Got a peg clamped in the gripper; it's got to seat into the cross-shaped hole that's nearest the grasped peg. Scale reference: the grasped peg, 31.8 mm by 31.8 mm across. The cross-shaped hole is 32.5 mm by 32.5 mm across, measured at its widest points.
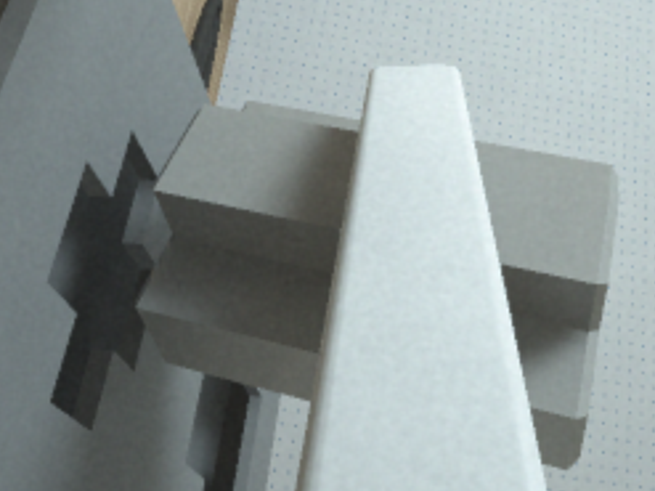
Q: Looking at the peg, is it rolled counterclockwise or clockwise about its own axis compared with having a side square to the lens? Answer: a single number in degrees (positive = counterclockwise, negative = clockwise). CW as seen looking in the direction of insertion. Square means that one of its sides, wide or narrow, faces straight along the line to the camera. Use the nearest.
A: -30
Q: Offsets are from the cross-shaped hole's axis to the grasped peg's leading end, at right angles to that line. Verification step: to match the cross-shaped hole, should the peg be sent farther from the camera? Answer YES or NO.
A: NO
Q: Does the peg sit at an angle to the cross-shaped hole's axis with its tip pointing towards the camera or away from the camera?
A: Away
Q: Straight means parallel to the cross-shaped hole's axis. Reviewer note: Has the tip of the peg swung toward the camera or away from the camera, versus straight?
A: The tip has swung 9° away from the camera.
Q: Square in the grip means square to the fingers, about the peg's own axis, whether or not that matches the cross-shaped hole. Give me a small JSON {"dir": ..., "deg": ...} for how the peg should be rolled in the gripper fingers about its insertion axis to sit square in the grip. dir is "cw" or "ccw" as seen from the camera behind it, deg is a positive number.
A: {"dir": "cw", "deg": 9}
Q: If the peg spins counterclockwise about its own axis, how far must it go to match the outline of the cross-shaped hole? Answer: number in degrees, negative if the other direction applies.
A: 10
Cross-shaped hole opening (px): [112, 275]
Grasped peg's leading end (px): [202, 222]
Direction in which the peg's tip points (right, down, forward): [-0.96, -0.15, 0.25]
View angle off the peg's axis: 65 deg
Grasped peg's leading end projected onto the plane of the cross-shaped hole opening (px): [138, 218]
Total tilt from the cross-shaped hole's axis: 12 deg
